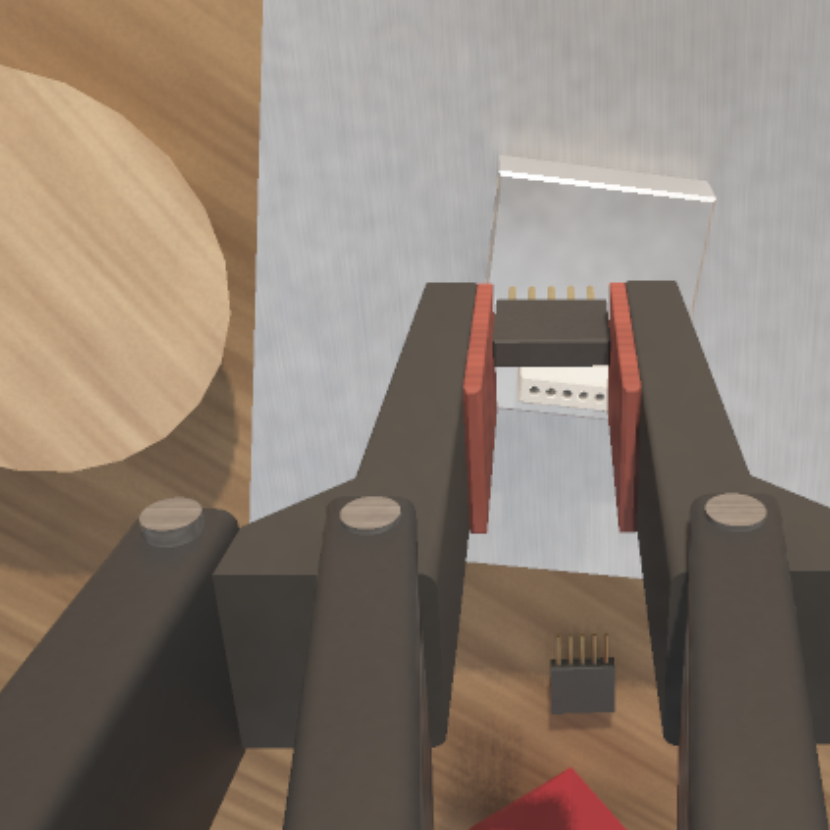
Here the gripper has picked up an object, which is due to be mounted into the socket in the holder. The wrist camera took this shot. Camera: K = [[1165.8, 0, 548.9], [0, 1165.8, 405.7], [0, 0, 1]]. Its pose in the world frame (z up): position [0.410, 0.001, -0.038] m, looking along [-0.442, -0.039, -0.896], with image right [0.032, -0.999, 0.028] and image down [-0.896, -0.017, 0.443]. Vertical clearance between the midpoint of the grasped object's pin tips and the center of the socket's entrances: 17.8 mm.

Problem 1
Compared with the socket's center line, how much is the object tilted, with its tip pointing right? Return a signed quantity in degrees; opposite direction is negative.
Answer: +2
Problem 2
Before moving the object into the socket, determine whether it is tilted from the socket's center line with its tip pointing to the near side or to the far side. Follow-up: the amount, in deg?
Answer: Near side, 1°
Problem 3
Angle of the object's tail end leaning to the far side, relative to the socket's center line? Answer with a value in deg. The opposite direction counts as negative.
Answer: +1
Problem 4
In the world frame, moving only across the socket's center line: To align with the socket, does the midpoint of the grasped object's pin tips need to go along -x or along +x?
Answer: -x
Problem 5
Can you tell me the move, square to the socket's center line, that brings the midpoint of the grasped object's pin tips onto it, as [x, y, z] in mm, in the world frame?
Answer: [-23.8, -3.7, 0.0]
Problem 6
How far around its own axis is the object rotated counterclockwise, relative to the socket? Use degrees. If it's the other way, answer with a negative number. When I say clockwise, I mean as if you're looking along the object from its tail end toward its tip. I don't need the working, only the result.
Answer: +8
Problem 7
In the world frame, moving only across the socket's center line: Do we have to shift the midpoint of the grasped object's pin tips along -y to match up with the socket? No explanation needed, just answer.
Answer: Yes
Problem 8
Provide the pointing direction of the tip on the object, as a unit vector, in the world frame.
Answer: [0.03, -0.03, -1.00]
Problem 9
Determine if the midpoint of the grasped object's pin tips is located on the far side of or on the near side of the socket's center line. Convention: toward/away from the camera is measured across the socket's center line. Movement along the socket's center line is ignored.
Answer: Near side
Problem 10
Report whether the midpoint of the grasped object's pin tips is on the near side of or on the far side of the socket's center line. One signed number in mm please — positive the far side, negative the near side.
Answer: -24.1
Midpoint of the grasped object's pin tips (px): (551, 289)
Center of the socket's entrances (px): (567, 394)
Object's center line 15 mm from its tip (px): (551, 336)
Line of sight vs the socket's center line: 26°
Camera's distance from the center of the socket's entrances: 17.9 cm
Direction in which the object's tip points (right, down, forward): [0.00, -0.47, 0.88]
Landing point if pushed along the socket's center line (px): (547, 245)
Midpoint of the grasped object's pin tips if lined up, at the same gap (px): (572, 449)
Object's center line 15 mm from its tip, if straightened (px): (554, 333)
